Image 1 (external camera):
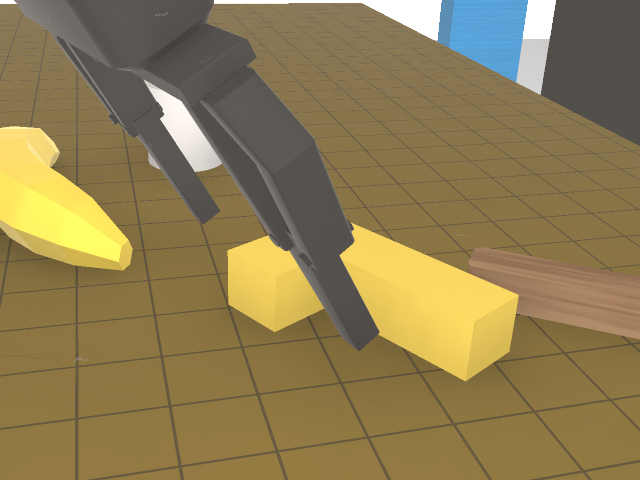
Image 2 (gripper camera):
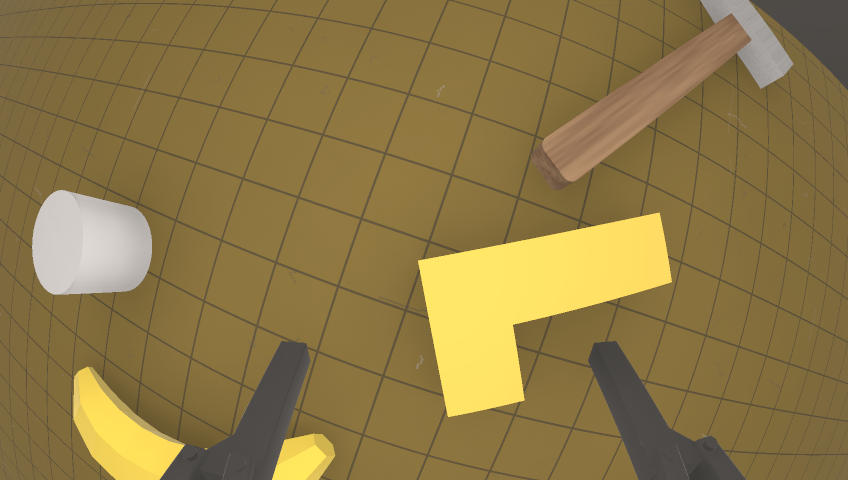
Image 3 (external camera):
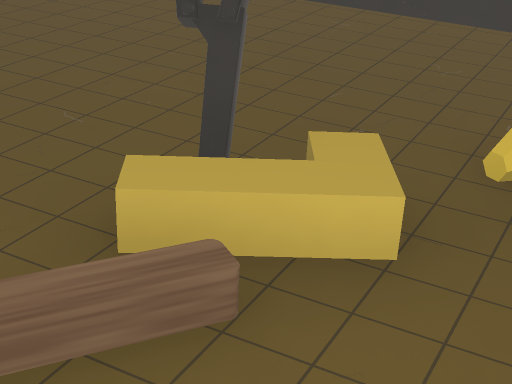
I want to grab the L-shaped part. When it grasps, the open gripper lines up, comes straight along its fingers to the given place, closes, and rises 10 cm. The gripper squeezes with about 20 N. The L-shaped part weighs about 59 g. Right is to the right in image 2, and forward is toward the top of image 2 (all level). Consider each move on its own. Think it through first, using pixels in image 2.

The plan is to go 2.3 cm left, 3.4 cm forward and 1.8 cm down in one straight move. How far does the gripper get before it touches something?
Path of the gripper's tip: (453, 358) to (389, 260)
Height above the table: 1.3 cm to -0.6 cm
After 1.9 cm, a finger hits the L-shaped part at (563, 303).
Answer: About 1.9 cm

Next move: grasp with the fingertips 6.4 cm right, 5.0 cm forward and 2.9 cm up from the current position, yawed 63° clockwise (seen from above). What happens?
Open fingertips: (586, 59) and (717, 341)
Their height above the table: 4.2 cm
Way in: clear.
Between the pads: nothing. They close 2.0 cm short of it.
Answer: The fingers miss it, and close on air.

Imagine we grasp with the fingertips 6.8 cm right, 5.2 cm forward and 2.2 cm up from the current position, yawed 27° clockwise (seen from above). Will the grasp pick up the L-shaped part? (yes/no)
Open fingertips: (533, 120) and (751, 268)
Their height above the table: 3.4 cm
Way in: clear.
Between the pads: nothing. They close 1.9 cm to the side of it.
Answer: no

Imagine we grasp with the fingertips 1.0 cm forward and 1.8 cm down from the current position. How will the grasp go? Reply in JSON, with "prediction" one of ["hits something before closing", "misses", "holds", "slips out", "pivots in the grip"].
Open fingertips: (321, 317) and (573, 318)
Their height above the table: -0.6 cm
Way in: a finger hits the table at (579, 341).
Answer: {"prediction": "hits something before closing"}
